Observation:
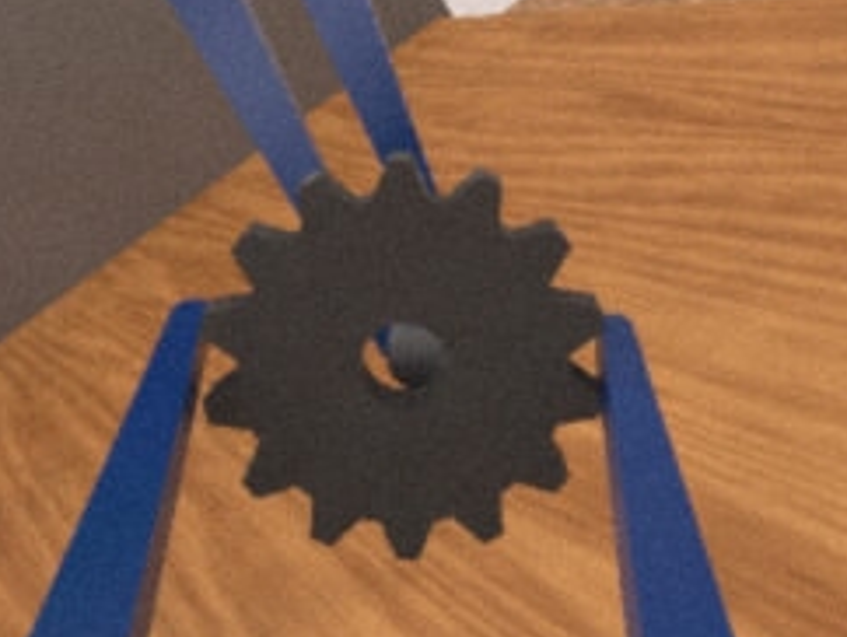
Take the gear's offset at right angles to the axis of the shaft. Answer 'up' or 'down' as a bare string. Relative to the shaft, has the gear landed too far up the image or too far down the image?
up

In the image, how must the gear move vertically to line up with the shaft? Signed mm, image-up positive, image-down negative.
-2.9 mm

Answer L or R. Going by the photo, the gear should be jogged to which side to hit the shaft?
R

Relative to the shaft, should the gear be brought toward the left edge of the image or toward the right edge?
It should be brought toward the right edge.
